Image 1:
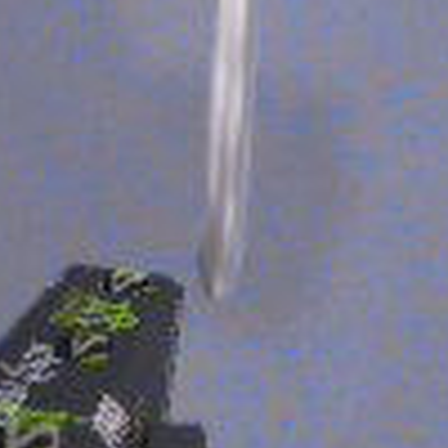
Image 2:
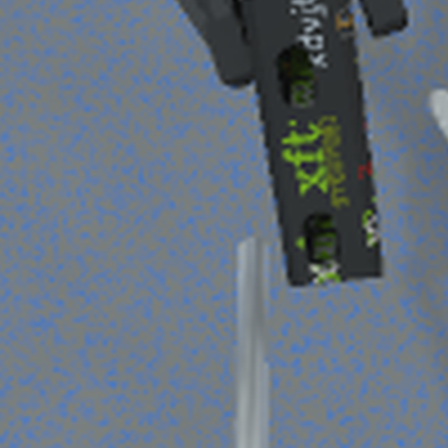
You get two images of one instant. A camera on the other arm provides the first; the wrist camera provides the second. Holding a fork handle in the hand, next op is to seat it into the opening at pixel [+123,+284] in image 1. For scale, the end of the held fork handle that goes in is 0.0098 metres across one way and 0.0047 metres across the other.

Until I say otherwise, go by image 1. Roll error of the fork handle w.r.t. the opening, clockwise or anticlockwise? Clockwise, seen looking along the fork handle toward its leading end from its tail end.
clockwise

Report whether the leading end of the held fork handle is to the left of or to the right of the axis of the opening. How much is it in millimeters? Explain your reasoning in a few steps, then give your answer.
Leading end at [217, 292], opening at [123, 284]
Gap along the axis ≈ 0.2 mm
Pushed straight in, it lands at [217, 294]
Its miss has a component of 95.0 px to the right
Scale that way ≈ 7.81 px/mm
Offset = 95.0 / 7.81 = 12.2 mm
So: 12.2 mm right

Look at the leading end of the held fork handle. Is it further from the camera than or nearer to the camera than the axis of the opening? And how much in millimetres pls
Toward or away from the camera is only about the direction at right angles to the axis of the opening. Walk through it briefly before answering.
Image 1: leading end at [217, 292], opening at [123, 284]
Image 2: leading end at [252, 251], opening at [321, 239]
Let g be the gap along the axis, d the offset away from image 1's camera, and s the offset to the right in image 1
s ≈ 12.2 mm
In image 1 it looks 0.1 mm out along the axis: 0.97 g + 0.23 d - 0.01 s = 0.1
In image 2 it looks 1.9 mm out along the axis: 0.49 g + 0.86 d + 0.16 s = 1.9
Solving: g = 0.3 mm, d = -0.2 mm
So: 0.2 mm nearer

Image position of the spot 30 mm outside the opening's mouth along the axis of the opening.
[147, 51]

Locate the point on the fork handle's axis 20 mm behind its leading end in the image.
[229, 138]

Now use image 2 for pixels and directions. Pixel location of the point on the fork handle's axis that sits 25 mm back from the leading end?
[252, 327]

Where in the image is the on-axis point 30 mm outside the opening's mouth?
[322, 335]

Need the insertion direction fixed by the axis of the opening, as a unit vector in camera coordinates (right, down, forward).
[0.03, -0.48, 0.88]

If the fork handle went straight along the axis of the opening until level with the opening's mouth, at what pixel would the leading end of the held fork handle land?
[253, 250]

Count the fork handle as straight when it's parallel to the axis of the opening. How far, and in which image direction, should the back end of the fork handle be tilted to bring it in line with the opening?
2° to the left

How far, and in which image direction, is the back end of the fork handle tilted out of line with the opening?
2° to the right
